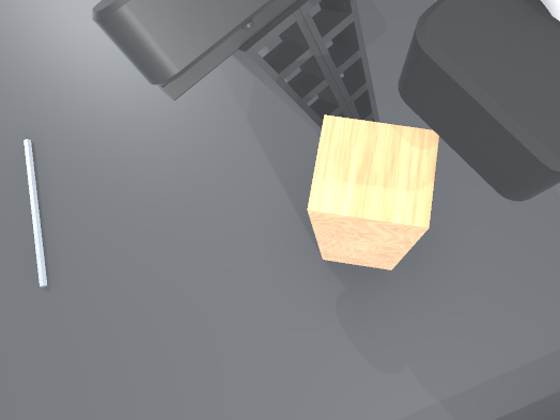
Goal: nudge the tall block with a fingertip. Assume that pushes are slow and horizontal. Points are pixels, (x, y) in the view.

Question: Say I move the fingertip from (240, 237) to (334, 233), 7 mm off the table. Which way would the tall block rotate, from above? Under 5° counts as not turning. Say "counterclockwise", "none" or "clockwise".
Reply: none
